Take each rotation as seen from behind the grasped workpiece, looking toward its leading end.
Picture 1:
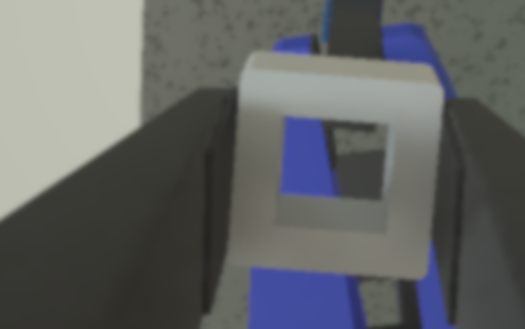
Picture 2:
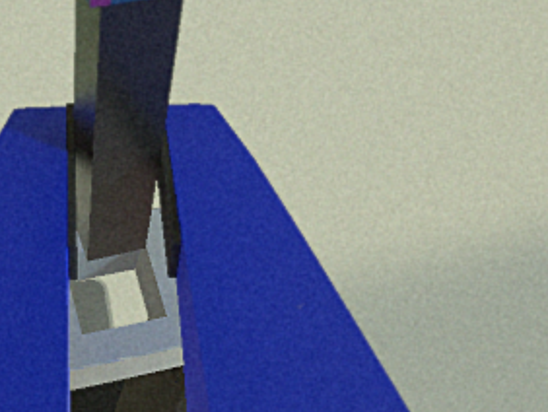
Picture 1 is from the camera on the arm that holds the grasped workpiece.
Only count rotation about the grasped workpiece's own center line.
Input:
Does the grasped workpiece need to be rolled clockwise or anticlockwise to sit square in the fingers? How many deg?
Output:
anticlockwise, 2°
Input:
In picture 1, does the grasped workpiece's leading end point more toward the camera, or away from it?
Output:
away
